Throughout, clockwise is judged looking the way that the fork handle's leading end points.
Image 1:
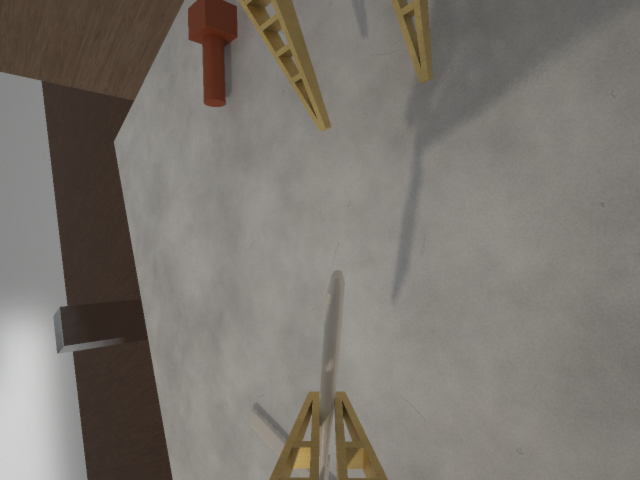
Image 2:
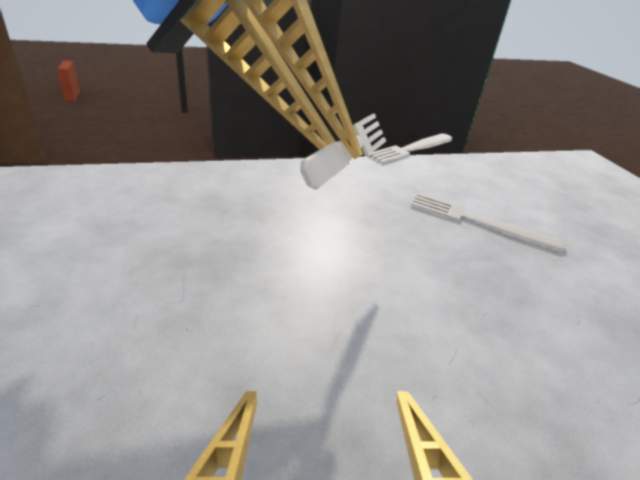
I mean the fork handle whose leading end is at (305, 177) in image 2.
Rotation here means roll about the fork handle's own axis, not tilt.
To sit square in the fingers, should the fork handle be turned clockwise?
Yes
